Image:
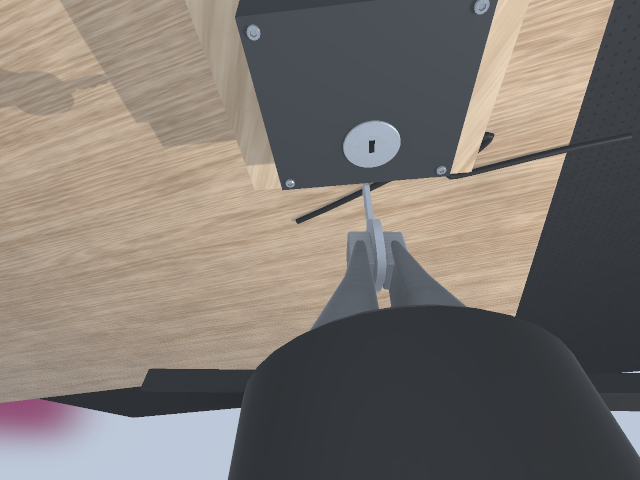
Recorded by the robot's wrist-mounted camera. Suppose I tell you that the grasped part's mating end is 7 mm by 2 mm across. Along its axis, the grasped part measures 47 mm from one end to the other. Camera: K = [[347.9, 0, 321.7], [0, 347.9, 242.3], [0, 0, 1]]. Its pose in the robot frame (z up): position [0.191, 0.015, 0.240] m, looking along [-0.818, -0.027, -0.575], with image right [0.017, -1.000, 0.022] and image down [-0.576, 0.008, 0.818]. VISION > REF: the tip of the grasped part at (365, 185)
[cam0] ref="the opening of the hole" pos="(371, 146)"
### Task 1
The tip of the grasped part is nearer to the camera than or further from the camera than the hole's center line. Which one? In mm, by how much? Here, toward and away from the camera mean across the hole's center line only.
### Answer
Nearer, 9 mm

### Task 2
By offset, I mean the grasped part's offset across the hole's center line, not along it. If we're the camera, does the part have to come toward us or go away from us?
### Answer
away from us

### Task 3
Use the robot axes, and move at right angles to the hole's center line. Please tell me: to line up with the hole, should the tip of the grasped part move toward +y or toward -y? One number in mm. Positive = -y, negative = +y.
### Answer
7

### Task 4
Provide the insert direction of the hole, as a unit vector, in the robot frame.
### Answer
[0.00, 0.00, -1.00]

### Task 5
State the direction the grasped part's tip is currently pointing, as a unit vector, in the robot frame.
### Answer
[0.09, 0.02, -1.00]

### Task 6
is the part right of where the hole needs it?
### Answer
no

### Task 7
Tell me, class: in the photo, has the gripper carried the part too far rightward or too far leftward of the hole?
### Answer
It has carried it too far leftward.

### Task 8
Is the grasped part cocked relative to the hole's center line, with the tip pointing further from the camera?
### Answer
No

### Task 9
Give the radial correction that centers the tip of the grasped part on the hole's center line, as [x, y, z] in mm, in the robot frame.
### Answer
[-7.0, -7.3, 0.0]

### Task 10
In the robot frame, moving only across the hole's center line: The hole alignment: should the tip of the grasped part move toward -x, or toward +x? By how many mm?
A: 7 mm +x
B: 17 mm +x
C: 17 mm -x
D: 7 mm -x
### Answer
D

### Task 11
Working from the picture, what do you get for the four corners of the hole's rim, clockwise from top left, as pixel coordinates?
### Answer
(369, 140), (374, 140), (374, 152), (369, 153)

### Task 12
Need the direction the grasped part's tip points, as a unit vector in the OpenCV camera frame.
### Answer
[-0.04, -0.86, 0.50]

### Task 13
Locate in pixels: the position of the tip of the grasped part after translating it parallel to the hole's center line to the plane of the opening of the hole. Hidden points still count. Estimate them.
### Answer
(358, 134)

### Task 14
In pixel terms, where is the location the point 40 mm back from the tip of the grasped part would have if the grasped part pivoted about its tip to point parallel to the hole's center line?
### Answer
(375, 265)
